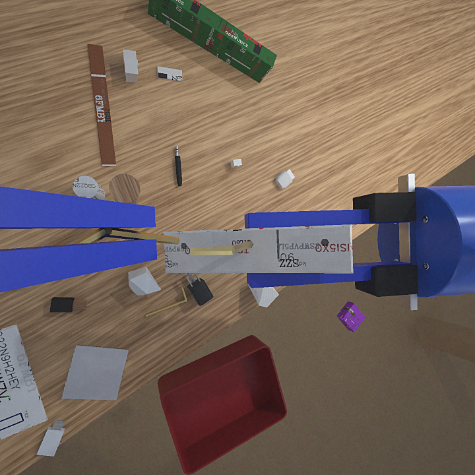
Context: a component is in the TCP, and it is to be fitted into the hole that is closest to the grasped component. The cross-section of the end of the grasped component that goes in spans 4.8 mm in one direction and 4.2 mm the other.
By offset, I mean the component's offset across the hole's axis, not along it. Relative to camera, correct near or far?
Far
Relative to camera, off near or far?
Near
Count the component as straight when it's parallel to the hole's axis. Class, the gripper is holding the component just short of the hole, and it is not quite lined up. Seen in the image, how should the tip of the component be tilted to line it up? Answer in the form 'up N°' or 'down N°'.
up 8.0°
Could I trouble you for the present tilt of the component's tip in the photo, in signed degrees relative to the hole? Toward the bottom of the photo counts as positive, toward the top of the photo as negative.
+8.0°
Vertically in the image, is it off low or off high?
High
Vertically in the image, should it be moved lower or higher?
Lower
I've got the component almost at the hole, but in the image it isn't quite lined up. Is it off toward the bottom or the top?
top
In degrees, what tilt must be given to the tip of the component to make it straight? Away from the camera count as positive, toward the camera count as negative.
+7.8°
